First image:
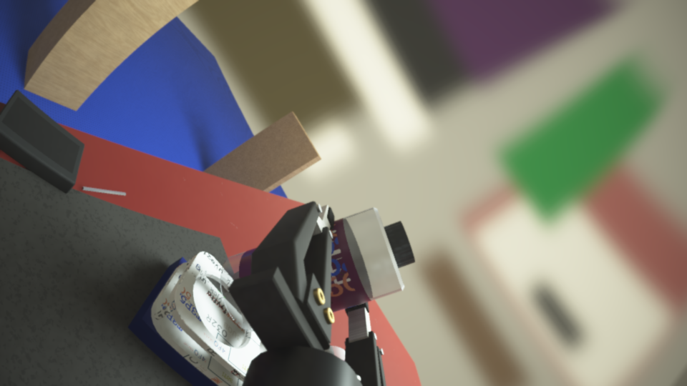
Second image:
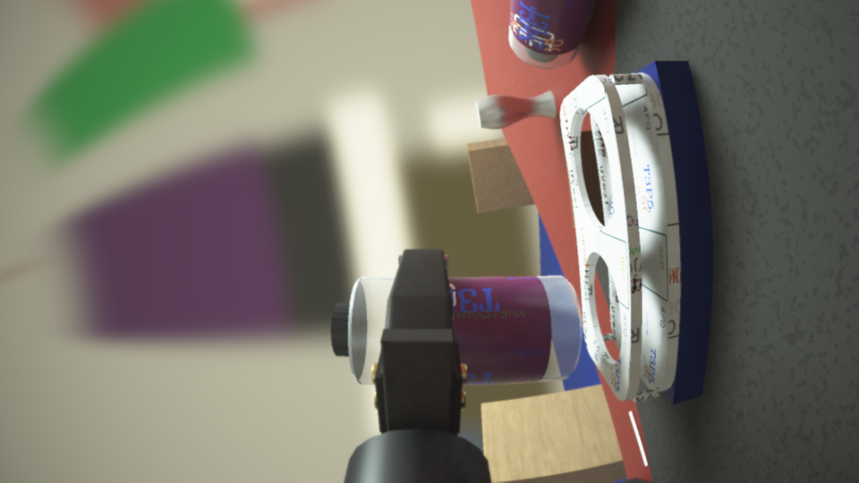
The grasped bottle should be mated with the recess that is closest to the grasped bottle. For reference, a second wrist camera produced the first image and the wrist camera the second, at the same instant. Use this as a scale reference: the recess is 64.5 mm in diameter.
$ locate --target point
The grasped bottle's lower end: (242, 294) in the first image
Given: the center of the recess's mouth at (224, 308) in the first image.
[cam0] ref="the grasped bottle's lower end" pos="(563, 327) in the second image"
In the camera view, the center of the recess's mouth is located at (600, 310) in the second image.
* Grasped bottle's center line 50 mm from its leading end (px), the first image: (302, 276)
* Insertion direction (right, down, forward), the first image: [-0.85, 0.52, 0.03]
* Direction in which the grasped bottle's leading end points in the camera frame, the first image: [-0.94, 0.34, 0.09]
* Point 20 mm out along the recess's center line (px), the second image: (568, 316)
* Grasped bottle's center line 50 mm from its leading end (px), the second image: (476, 331)
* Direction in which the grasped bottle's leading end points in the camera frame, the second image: [1.00, 0.00, 0.00]
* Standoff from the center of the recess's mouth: 24.1 mm
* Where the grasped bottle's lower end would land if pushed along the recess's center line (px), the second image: (602, 320)
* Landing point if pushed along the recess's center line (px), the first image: (219, 306)
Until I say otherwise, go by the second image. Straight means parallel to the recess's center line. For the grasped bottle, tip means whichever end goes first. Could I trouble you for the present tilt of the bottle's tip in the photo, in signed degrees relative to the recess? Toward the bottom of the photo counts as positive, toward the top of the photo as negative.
+6.1°
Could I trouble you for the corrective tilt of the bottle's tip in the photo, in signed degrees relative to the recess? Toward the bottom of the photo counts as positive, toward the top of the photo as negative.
-6.1°
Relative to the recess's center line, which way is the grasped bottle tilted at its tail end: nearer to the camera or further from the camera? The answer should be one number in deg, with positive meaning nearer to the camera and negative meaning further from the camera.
10.1
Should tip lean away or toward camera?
toward
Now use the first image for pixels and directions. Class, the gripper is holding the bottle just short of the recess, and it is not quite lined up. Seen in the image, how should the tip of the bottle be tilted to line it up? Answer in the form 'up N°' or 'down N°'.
down 11.6°
